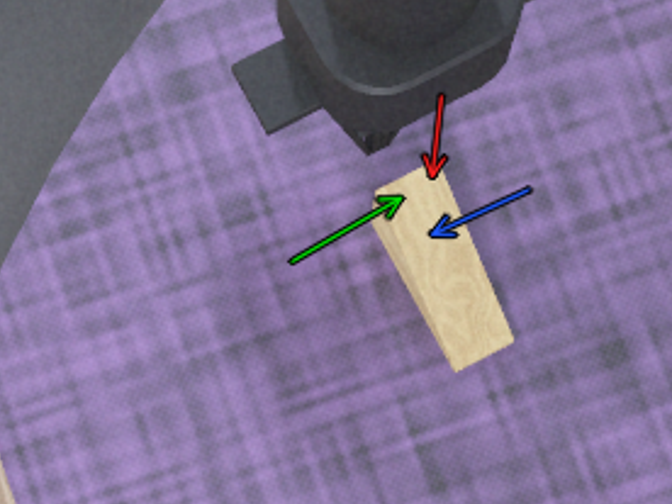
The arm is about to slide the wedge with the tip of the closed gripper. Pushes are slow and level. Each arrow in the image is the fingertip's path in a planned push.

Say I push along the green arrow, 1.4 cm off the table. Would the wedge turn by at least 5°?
Yes.

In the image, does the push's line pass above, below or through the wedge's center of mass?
Above it

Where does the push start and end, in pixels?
From (292, 261) to (400, 198)
